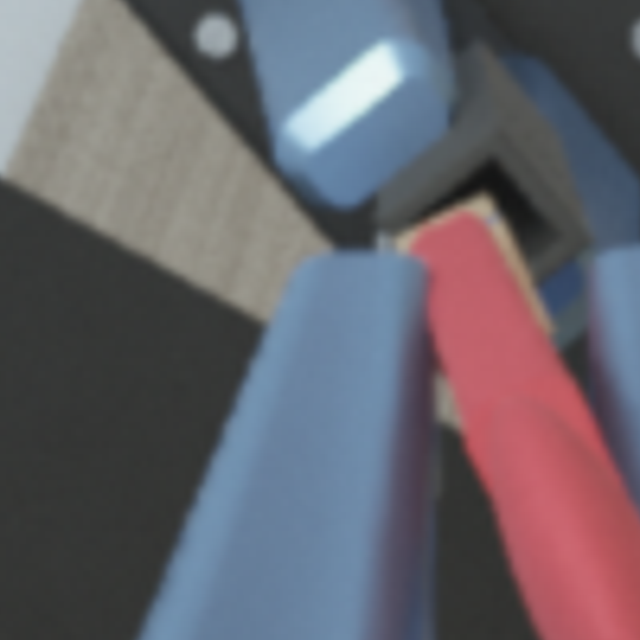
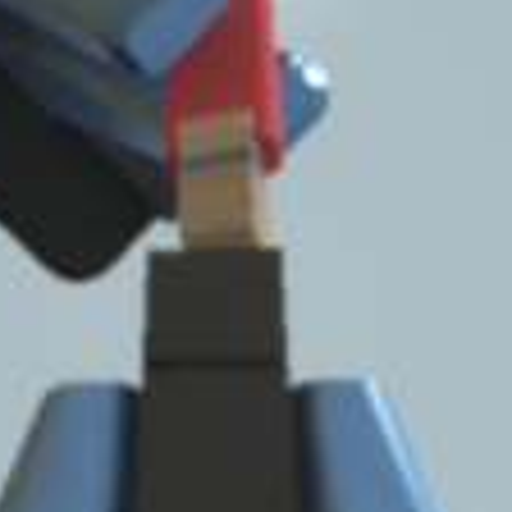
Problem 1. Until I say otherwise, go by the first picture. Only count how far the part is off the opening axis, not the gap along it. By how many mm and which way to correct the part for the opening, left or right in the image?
1.9 mm right

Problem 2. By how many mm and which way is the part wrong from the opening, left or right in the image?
1.9 mm left

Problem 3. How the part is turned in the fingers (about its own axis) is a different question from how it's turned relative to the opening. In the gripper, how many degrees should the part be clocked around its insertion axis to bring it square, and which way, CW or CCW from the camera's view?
24.3° CW

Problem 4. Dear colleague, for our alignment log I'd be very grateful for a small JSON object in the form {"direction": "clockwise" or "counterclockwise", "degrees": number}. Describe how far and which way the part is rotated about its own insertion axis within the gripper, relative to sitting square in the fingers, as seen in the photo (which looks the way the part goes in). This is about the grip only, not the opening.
{"direction": "counterclockwise", "degrees": 24.3}

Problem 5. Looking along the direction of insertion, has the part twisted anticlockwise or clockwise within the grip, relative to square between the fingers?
anticlockwise

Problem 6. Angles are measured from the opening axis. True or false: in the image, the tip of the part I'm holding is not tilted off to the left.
False

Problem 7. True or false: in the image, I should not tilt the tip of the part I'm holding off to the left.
True

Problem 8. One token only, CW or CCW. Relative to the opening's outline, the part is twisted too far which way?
CW

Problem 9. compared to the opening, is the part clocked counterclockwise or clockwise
clockwise

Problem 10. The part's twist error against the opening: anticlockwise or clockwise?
The twist error is clockwise.

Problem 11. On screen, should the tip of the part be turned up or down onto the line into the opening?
up

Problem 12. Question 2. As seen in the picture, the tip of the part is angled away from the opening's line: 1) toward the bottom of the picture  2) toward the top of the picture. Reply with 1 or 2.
1
